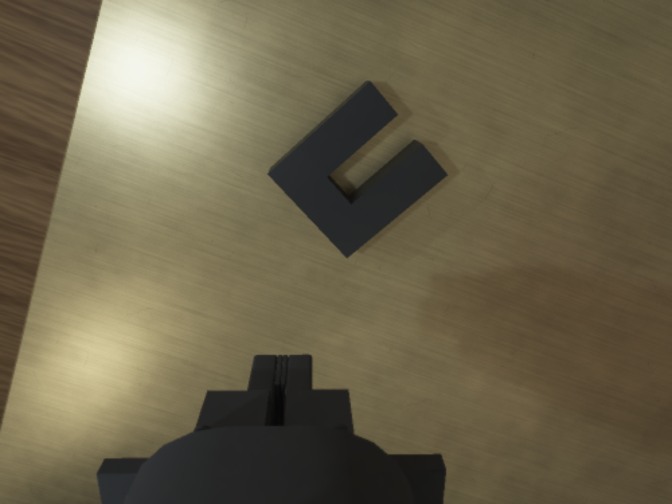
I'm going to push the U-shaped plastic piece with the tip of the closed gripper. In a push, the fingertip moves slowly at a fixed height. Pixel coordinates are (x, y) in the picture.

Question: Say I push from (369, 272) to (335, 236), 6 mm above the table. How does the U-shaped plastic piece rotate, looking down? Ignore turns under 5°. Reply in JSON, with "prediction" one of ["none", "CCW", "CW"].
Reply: {"prediction": "CW"}
